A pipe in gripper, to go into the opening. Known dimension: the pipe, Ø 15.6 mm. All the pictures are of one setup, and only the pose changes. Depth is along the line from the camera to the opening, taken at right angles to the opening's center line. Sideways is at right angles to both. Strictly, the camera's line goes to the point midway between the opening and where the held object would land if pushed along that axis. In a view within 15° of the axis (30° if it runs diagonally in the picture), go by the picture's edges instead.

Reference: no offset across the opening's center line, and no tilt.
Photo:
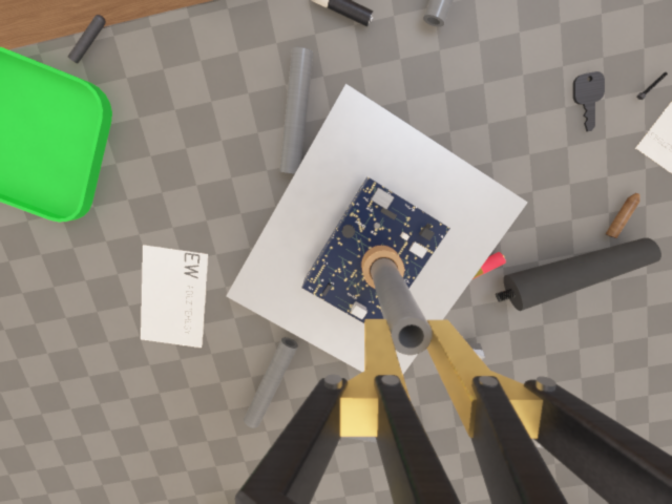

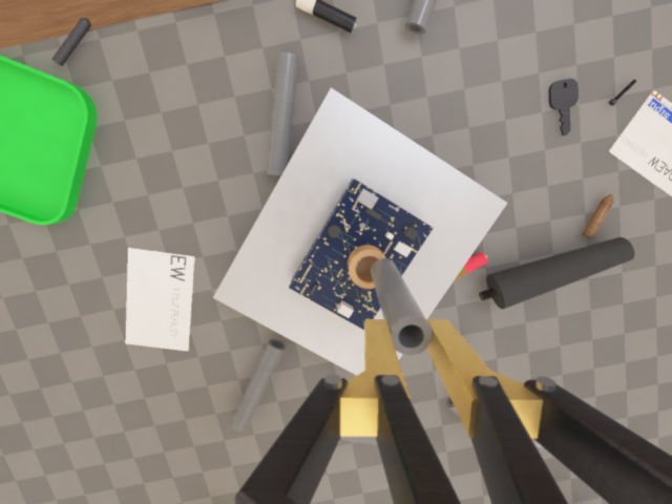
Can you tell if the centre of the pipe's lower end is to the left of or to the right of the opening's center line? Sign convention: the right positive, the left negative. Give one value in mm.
+7
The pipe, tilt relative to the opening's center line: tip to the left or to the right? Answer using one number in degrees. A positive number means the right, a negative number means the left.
+2
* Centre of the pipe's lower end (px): (383, 271)
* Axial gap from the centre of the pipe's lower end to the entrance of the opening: 5 mm

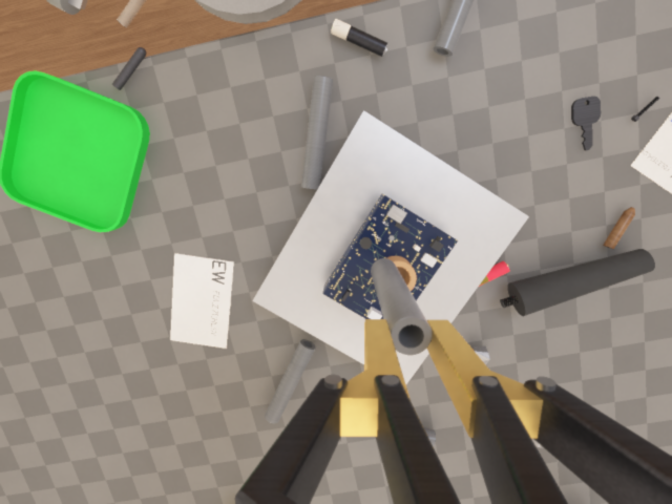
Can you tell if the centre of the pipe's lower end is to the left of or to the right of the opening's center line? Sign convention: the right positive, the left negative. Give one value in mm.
-6
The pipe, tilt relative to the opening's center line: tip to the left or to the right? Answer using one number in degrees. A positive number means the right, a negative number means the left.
-1
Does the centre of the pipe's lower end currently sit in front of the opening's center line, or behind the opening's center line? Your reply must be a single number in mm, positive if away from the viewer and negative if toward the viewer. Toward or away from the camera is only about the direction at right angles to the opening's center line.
-16
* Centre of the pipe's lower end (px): (383, 271)
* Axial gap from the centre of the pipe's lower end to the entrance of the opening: 23 mm
